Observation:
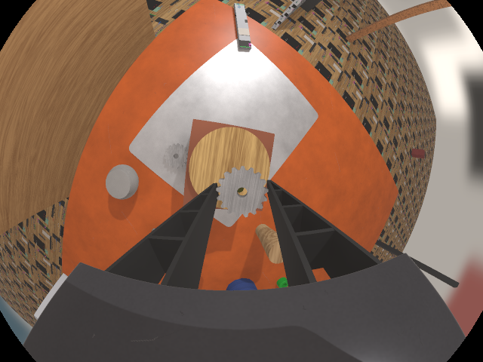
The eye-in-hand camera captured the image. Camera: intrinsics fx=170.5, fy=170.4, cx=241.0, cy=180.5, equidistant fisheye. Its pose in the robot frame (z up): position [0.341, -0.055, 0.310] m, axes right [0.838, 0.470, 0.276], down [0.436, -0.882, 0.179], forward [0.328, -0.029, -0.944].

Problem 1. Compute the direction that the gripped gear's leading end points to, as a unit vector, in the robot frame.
[0.30, 0.08, -0.95]

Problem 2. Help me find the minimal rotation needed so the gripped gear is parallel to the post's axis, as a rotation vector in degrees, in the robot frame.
[-5, 17, 0]
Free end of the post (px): (239,188)
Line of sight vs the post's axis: 20 degrees
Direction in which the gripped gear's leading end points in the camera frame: [0.03, -0.11, 0.99]

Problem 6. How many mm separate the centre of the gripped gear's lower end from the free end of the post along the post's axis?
Hard to tell at this size: roughly 0 to 17 mm. A closer look would help.
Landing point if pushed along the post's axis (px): (239,188)
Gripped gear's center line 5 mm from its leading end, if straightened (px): (244,192)
